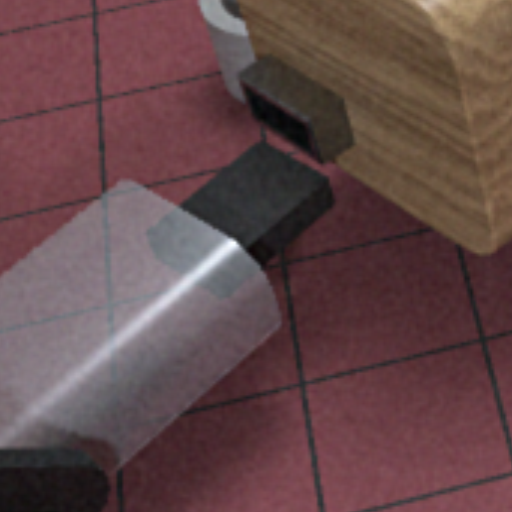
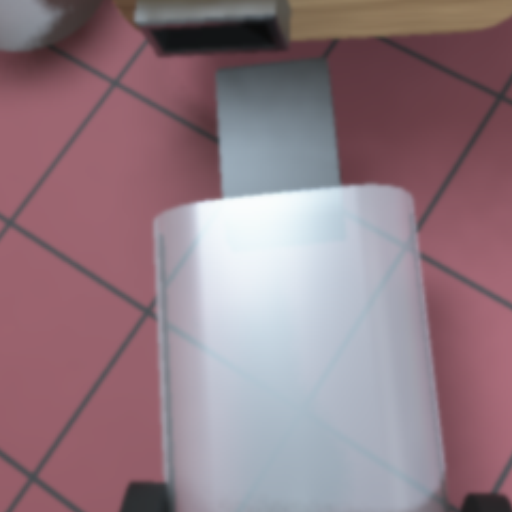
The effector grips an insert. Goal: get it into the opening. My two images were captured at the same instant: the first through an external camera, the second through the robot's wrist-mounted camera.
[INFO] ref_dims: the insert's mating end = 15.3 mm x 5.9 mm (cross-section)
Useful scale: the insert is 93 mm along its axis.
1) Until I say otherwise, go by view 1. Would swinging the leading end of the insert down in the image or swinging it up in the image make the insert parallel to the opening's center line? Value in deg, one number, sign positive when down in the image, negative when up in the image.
6.0

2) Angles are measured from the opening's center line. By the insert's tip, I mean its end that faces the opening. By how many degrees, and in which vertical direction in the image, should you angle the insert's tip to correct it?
6.0° down

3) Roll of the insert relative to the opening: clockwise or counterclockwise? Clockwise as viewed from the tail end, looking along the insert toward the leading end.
clockwise

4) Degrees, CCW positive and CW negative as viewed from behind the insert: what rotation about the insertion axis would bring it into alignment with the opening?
4.5°

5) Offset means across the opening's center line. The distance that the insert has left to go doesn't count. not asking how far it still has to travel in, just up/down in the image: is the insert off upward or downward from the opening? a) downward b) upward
a

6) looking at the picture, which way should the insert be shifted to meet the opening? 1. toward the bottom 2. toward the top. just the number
2

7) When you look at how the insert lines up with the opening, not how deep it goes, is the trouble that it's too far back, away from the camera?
No

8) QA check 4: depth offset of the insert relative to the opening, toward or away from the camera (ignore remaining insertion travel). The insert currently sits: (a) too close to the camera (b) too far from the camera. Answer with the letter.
a

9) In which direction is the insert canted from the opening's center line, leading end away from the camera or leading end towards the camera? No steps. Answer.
away

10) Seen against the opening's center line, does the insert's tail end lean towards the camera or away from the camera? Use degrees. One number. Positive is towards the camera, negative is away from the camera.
3.2
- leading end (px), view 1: (298, 170)
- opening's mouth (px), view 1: (278, 120)
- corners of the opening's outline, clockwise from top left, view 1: (244, 86), (303, 124), (312, 154), (253, 116)
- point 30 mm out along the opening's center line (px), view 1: (120, 220)
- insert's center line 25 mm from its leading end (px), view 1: (181, 268)
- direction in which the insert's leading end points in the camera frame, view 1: [0.59, -0.61, 0.52]
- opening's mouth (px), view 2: (213, 38)
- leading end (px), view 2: (273, 71)
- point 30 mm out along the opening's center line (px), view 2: (197, 249)
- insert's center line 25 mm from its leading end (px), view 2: (287, 244)
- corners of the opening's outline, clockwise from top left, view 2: (151, 30), (264, 24), (274, 47), (165, 52)
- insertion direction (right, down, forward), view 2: [0.02, -0.94, 0.35]
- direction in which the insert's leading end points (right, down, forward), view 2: [-0.10, -0.94, 0.32]
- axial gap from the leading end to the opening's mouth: 3.0 mm
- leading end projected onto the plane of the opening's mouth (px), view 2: (274, 52)
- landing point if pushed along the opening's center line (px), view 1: (313, 160)

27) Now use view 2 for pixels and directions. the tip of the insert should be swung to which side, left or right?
right

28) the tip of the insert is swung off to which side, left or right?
left
